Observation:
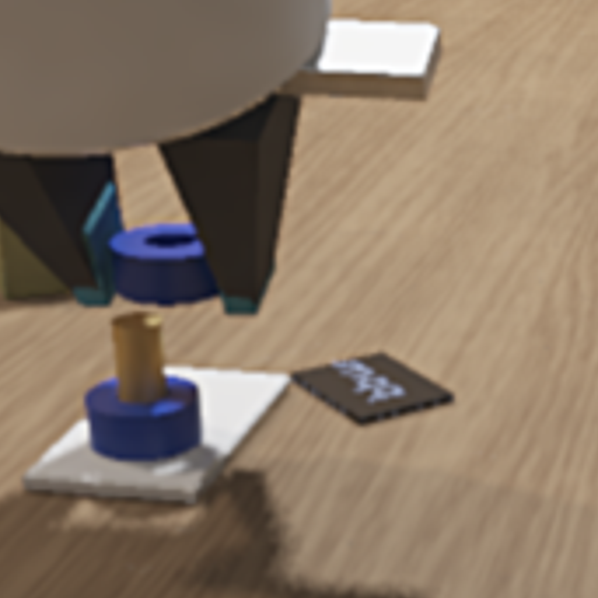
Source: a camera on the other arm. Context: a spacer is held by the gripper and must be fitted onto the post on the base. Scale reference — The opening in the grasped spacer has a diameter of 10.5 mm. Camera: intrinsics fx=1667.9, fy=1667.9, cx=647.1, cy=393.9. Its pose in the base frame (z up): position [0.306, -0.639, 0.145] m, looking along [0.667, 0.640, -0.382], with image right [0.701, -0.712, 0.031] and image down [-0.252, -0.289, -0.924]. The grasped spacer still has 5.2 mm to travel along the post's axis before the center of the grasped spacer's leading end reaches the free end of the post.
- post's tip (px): x=136, y=320
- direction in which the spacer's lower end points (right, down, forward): [-0.03, 0.92, 0.38]
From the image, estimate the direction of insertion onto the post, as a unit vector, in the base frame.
[0.00, 0.00, -1.00]
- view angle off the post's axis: 70°
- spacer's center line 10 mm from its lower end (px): x=170, y=240
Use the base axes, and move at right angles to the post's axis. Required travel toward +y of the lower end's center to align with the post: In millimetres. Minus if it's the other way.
1.5
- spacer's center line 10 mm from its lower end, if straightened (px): x=170, y=240
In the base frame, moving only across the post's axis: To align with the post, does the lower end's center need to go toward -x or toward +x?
-x
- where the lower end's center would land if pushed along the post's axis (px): x=176, y=313
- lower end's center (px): x=174, y=288
